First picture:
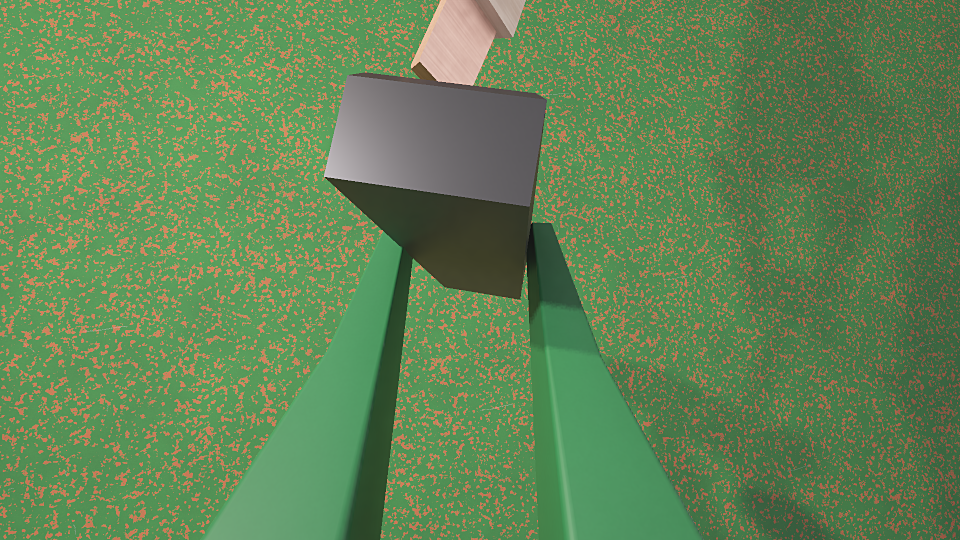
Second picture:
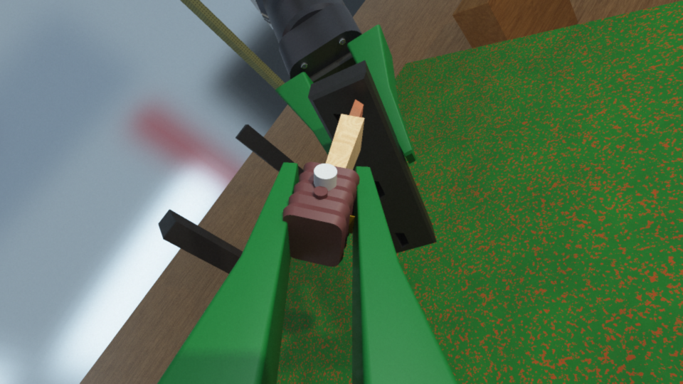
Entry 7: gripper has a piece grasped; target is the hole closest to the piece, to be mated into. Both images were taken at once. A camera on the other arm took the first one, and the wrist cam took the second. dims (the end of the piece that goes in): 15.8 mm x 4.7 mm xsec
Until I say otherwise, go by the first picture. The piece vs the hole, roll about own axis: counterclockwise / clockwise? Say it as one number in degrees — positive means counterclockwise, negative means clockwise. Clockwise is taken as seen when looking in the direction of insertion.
-29
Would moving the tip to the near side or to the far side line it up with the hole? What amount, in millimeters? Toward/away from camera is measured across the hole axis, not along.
far side, 5.0 mm
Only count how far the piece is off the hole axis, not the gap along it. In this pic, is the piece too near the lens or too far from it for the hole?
Too near
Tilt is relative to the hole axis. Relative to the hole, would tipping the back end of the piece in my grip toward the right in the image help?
No
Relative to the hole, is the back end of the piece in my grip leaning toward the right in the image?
Yes
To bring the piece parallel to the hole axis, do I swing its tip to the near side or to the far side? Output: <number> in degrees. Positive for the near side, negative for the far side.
2
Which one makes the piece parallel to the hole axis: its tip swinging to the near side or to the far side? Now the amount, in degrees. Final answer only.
near side, 2°
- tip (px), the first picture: (434, 85)
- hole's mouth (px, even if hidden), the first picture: (485, 138)
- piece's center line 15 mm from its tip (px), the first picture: (461, 24)
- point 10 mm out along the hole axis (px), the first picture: (492, 96)
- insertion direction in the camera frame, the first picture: [-0.17, 0.97, -0.15]
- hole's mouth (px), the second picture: (345, 125)
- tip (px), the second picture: (358, 112)
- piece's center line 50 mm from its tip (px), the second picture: (337, 171)
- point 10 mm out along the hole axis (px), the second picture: (344, 133)
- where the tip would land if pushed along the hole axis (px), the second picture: (358, 107)
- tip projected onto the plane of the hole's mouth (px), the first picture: (428, 115)
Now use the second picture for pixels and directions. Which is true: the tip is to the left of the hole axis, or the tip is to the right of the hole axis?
right
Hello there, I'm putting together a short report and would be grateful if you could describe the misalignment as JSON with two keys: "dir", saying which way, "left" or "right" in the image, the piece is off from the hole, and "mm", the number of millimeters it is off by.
{"dir": "right", "mm": 7.4}
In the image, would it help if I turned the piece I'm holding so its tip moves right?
No
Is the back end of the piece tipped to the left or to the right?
left
